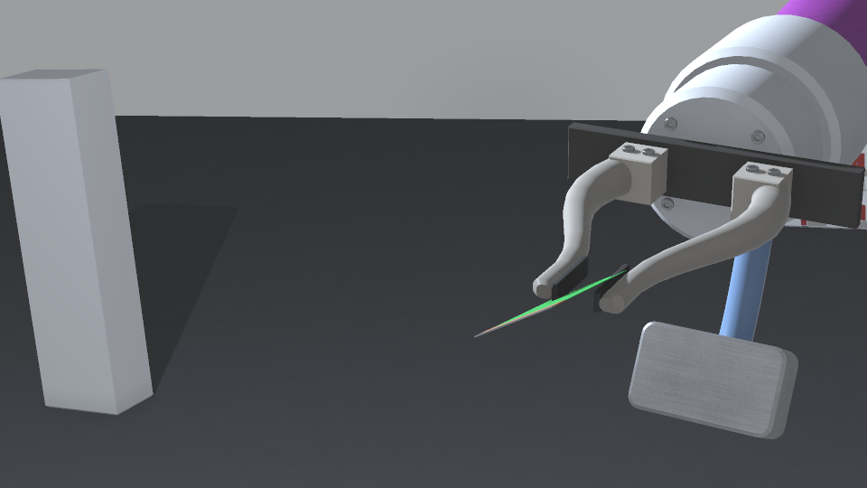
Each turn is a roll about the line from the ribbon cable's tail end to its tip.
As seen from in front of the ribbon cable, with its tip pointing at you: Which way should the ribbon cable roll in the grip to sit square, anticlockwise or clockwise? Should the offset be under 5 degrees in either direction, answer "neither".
Clockwise
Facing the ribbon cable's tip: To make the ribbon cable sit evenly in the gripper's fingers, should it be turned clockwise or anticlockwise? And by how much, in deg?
31 degrees clockwise
